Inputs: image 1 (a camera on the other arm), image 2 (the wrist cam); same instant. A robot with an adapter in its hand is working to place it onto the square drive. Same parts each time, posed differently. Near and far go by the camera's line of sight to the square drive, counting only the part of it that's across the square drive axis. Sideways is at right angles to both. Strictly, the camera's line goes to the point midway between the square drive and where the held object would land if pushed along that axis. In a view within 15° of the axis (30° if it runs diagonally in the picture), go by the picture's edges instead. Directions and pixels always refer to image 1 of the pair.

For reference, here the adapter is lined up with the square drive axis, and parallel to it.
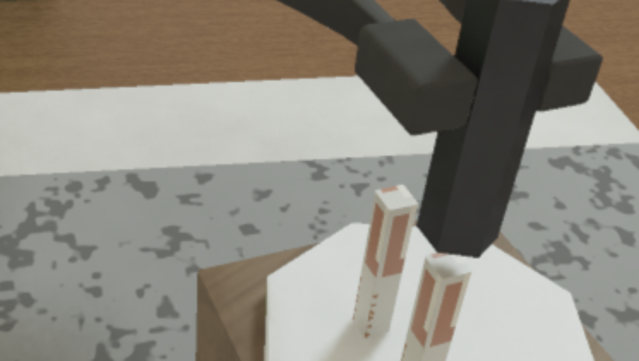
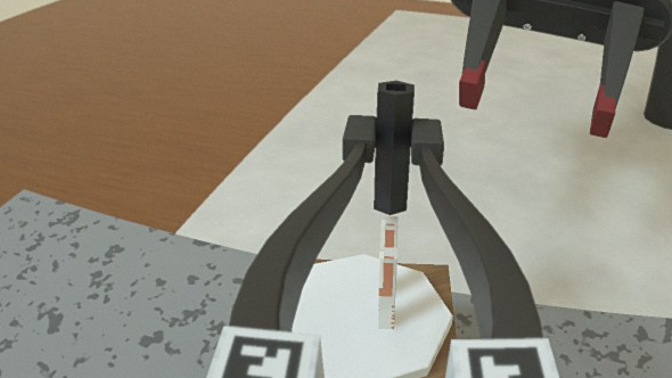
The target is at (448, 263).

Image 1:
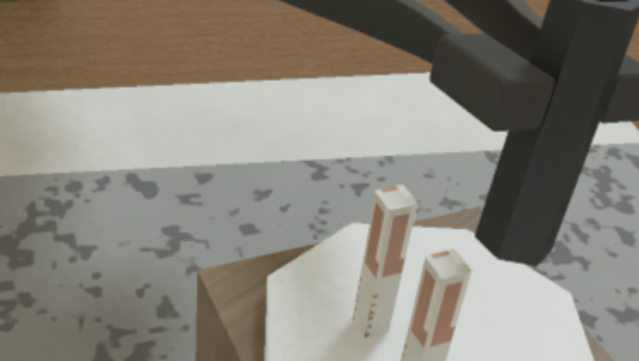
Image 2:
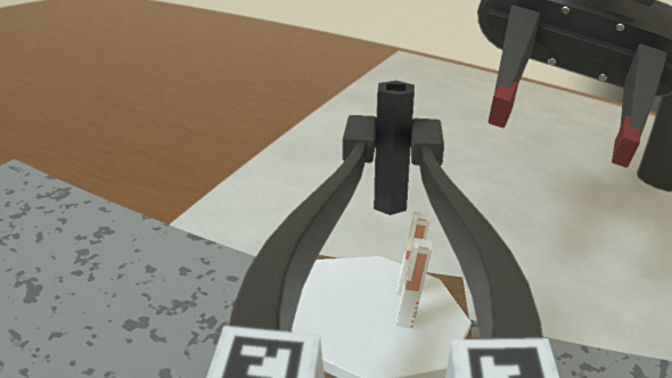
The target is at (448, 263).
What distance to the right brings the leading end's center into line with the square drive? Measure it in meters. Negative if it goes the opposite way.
-0.010
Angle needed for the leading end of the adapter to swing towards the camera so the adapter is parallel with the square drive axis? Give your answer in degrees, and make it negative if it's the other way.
-9
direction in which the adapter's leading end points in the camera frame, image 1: [-0.15, 0.85, 0.51]
